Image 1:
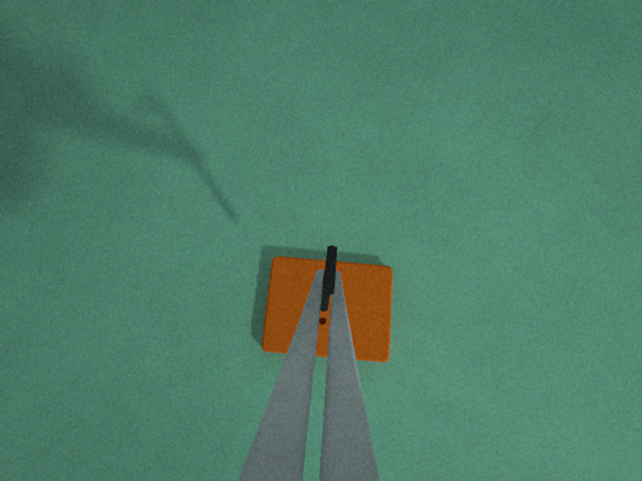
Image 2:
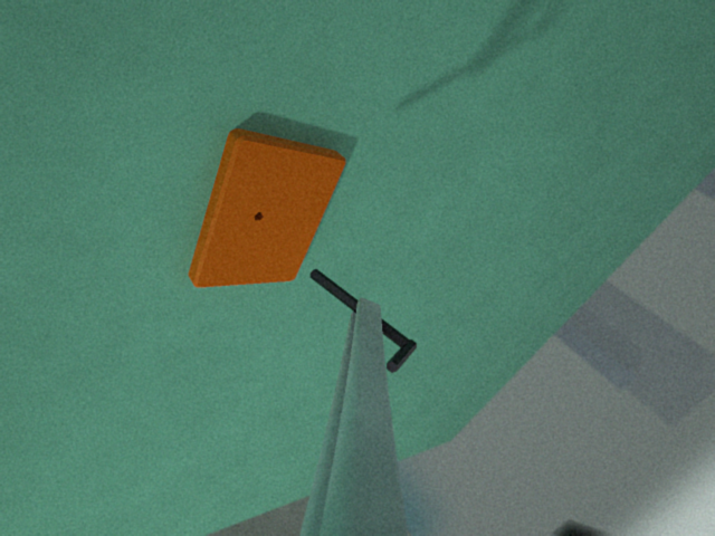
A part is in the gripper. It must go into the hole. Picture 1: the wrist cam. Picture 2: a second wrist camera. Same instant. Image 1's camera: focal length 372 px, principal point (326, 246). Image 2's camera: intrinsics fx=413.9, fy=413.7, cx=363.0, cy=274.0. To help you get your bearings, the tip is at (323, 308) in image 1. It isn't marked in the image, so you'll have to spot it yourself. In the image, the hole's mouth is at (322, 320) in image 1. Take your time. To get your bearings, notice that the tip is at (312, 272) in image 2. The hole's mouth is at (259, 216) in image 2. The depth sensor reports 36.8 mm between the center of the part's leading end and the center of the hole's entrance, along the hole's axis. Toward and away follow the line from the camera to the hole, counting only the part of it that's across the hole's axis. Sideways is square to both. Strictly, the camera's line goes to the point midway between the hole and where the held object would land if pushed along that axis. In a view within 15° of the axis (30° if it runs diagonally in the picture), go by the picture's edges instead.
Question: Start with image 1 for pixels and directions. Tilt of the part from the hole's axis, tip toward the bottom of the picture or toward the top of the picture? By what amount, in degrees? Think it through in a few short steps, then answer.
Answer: Tip at (323, 308)
30 mm back along its center line: (328, 272)
If it were straight, that would be at (325, 299)
The difference has a component of 27.8 px toward the top of the picture
At about 2.72 px/mm, that's 27.8 / 2.72 = 10.2 mm
Its tail end leans asin(10.2 / 30) = 20° that way, so its tip points toward the bottom of the picture
So: down, 20°
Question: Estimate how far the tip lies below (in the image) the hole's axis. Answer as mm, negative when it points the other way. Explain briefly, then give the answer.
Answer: Tip at (323, 308), hole at (322, 320)
Gap along the axis ≈ 36.8 mm
Pushed straight in, it lands at (322, 315)
Its miss has a component of 5.6 px toward the top of the picture
Scale that way ≈ 1.91 px/mm
Offset = 5.6 / 1.91 = 2.9 mm
So: -2.9
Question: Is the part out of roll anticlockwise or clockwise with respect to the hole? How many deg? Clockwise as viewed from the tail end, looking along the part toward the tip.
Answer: Can't tell exactly from this view: somewhere between 6° clockwise and 24° anticlockwise. A closer look or another angle would help.
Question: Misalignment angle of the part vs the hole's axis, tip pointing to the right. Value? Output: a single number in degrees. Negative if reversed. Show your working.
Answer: Tip at (323, 308)
30 mm back along its center line: (328, 272)
If it were straight, that would be at (325, 299)
The difference has a component of 4.1 px to the right
At about 2.74 px/mm, that's 4.1 / 2.74 = 1.5 mm
Its tail end leans asin(1.5 / 30) = 3° that way, so its tip points to the left
So: -3
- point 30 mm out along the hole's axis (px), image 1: (323, 316)
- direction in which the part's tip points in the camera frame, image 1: [-0.07, 0.58, 0.82]
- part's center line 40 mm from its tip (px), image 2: (402, 341)
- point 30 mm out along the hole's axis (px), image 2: (296, 261)
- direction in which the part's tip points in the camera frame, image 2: [-0.78, -0.58, 0.24]
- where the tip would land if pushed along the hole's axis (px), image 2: (265, 216)
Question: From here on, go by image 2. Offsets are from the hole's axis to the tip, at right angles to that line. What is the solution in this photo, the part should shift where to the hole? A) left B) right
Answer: A
